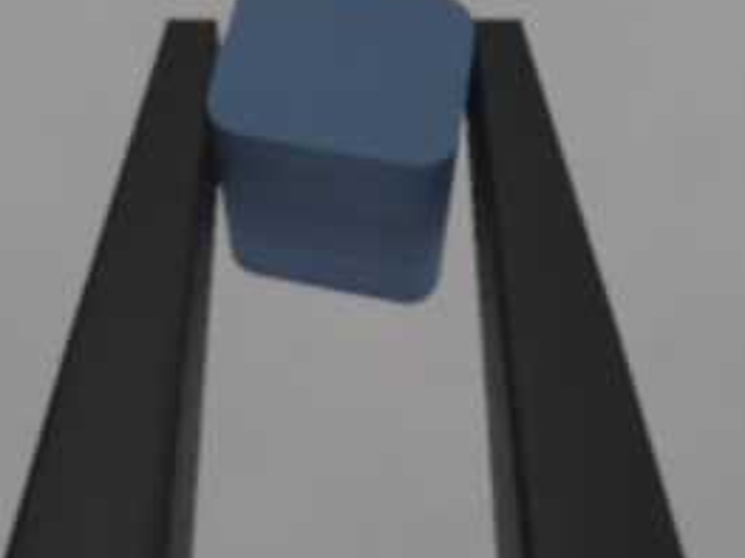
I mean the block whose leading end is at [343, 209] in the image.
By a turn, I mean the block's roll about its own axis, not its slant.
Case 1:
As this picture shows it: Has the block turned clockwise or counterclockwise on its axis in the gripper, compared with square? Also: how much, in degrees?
clockwise, 11°
